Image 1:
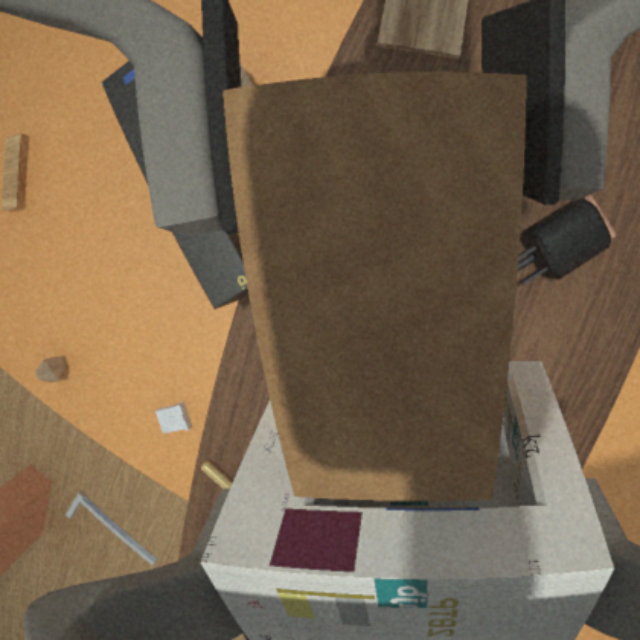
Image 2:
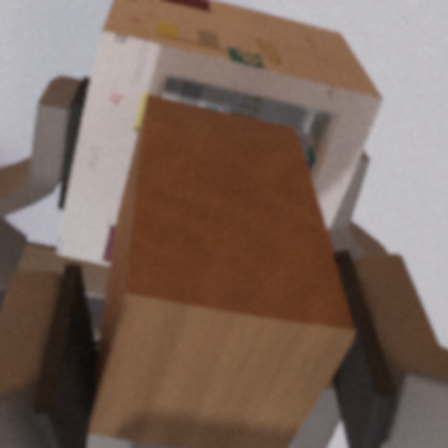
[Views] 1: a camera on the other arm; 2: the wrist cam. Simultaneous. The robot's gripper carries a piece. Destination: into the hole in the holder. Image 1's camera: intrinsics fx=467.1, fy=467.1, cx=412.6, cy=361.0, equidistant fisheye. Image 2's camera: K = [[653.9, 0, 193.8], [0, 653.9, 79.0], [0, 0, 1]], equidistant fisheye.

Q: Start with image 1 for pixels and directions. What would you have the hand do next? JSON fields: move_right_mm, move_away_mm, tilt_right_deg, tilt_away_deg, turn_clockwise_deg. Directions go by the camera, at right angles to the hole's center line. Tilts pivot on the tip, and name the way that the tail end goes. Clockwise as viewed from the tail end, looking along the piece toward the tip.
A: {"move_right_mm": 4.4, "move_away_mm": 1.4, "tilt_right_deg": 0, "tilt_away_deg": 0, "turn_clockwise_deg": 0}
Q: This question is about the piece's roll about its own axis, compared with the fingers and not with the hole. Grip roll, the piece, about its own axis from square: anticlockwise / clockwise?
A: Clockwise
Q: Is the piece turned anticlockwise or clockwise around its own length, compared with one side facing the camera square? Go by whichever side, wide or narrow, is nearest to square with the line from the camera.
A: Clockwise
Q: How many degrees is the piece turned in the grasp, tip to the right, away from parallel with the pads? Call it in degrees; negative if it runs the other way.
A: 0
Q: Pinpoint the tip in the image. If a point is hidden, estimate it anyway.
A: (397, 436)
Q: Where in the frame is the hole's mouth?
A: (425, 430)
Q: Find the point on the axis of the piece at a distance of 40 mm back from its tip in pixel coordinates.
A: (385, 158)
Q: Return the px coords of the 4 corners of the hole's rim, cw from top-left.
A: (344, 377), (508, 377), (538, 500), (312, 500)
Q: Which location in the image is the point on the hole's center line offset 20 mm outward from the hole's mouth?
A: (424, 312)
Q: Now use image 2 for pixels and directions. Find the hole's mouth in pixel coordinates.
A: (228, 172)
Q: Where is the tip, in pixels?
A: (202, 175)
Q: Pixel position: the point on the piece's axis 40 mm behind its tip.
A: (210, 337)
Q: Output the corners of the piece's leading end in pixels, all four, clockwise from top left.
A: (147, 94), (295, 127), (251, 245), (116, 217)
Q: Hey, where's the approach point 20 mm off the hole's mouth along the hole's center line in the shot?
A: (236, 240)
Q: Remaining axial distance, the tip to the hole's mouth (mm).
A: 0.2 mm
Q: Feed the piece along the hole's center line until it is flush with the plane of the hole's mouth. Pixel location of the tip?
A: (202, 174)
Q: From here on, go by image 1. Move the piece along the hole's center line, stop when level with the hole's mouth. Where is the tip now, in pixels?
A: (397, 437)
